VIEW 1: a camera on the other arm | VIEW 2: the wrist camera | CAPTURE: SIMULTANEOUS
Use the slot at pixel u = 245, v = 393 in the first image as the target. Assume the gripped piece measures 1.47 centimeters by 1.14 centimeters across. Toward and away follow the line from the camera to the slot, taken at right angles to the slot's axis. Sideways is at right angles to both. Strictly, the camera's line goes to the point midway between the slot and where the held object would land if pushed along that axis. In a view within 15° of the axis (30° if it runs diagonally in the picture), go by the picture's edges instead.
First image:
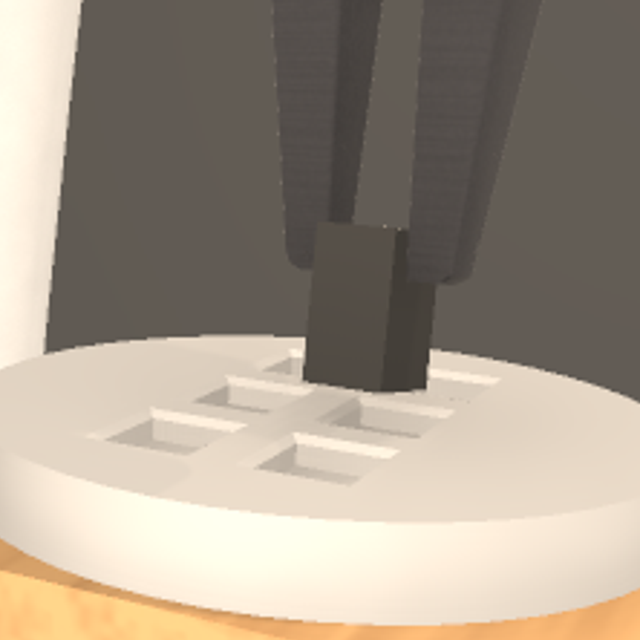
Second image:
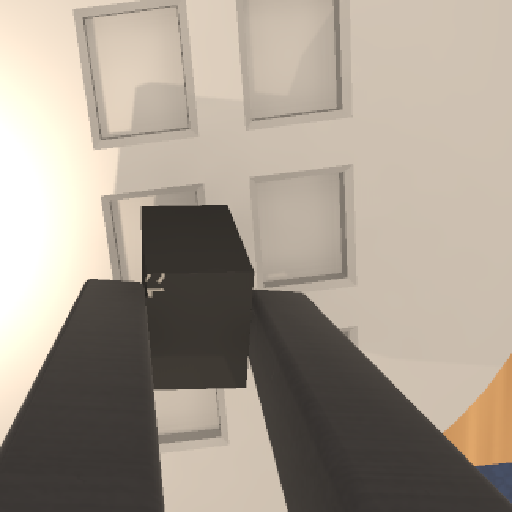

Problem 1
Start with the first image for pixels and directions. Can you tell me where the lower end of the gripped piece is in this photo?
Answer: [365, 385]

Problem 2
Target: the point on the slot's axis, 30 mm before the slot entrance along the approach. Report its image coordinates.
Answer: [255, 181]

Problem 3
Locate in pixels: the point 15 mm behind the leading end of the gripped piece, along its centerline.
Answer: [375, 274]

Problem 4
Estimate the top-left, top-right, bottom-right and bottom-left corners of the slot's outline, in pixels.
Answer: [181, 398], [229, 377], [306, 389], [263, 411]

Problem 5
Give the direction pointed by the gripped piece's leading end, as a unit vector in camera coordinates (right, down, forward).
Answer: [-0.10, 1.00, -0.01]

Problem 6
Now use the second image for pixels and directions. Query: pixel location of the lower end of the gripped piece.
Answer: [183, 256]

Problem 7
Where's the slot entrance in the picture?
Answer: [304, 233]

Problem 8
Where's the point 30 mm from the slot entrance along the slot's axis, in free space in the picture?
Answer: [368, 302]

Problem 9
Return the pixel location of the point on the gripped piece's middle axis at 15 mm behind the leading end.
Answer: [193, 306]

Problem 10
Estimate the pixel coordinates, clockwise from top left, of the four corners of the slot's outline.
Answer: [257, 184], [346, 172], [349, 280], [264, 290]

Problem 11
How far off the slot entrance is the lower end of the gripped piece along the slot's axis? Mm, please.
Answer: 4 mm

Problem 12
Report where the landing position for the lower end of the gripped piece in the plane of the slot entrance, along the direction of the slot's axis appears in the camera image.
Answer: [182, 250]

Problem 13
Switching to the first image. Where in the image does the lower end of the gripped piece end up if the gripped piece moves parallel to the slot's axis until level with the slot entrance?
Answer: [363, 412]

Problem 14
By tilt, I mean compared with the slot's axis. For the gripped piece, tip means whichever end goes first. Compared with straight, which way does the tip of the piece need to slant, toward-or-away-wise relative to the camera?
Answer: Away from the camera

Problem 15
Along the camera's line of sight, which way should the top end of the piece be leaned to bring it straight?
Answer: Toward the camera

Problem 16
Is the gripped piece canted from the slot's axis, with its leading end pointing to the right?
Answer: no

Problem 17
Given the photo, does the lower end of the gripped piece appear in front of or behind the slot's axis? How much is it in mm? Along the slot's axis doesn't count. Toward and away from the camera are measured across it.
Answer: 6 mm in front

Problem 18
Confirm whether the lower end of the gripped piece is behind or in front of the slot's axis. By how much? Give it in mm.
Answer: 6 mm in front

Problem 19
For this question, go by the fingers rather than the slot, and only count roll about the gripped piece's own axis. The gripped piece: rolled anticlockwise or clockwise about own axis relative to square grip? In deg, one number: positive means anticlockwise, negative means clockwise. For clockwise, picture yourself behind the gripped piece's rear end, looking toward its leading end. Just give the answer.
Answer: 5.4

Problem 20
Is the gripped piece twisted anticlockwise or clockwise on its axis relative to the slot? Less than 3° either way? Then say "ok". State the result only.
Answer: clockwise
